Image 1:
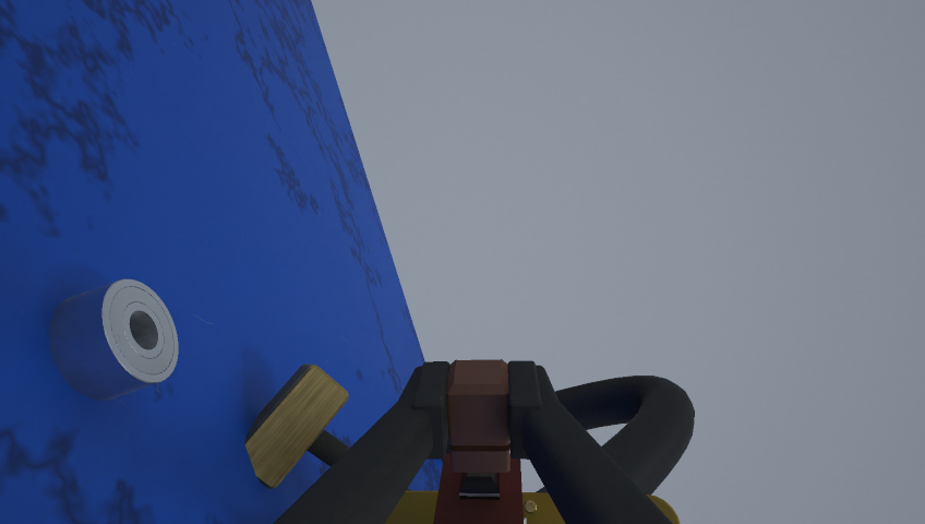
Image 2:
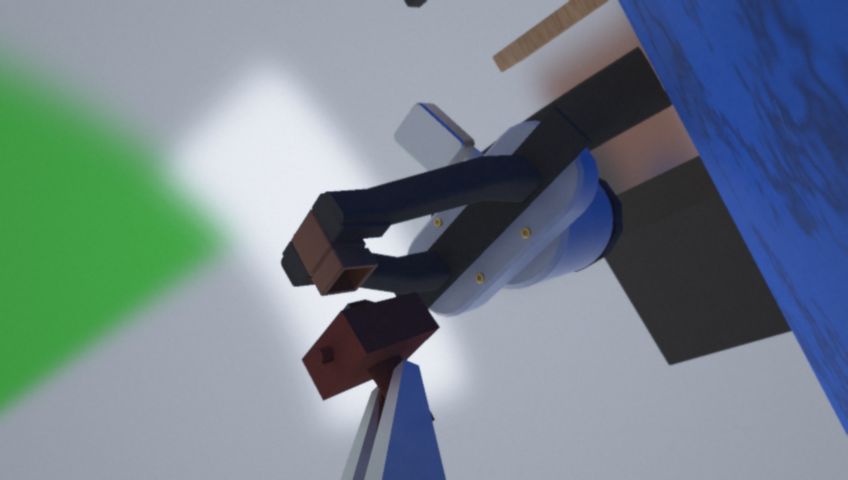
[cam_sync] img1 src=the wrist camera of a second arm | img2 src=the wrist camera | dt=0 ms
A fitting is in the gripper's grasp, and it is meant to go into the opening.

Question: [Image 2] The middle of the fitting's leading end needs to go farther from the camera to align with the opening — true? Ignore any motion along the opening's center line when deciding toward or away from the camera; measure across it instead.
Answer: yes

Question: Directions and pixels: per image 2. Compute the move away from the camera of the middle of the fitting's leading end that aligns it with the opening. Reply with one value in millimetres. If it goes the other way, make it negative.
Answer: +4.9

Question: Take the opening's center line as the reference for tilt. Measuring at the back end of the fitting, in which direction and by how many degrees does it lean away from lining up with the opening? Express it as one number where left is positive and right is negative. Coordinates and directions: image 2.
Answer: -2°

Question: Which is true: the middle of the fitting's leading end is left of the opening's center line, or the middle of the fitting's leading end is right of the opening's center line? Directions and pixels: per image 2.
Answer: left

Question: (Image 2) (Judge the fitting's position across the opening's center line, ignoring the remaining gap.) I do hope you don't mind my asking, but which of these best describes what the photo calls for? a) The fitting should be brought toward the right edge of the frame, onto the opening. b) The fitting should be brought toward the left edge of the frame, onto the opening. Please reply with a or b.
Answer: a

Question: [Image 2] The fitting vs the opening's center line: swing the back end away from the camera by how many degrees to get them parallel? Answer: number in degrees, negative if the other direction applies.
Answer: -2
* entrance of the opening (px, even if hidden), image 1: (480, 453)
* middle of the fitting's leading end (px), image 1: (479, 468)
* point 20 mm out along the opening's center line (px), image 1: (483, 511)
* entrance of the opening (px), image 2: (350, 280)
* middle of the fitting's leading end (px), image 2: (351, 307)
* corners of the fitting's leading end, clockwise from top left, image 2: (347, 302), (365, 298), (354, 312), (336, 316)
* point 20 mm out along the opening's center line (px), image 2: (380, 332)
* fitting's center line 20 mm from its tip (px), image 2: (385, 364)
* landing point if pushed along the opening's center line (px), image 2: (336, 280)
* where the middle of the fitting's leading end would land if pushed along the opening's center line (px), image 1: (478, 438)

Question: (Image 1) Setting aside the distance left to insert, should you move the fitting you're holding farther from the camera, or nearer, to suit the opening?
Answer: Nearer

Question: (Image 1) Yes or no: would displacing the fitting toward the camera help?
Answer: Yes
